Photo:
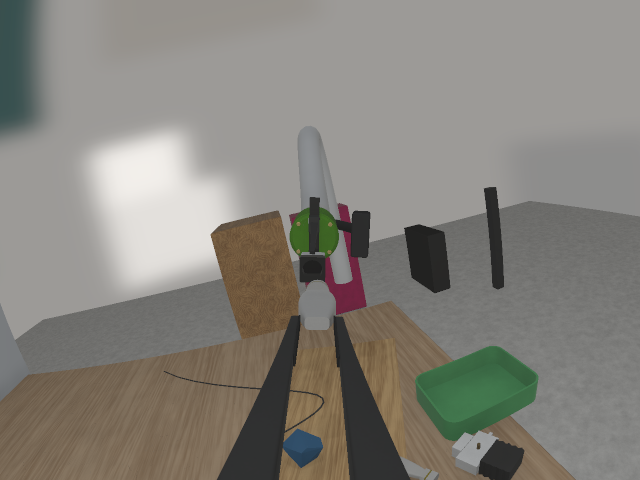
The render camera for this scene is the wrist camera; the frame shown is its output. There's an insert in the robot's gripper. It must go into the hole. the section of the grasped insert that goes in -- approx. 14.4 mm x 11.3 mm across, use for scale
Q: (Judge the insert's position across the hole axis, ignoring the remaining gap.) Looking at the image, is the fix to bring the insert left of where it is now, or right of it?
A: The fix is to bring it left.
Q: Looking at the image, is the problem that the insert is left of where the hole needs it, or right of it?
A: It's right of it.
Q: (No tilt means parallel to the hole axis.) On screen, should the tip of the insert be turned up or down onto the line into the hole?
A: up
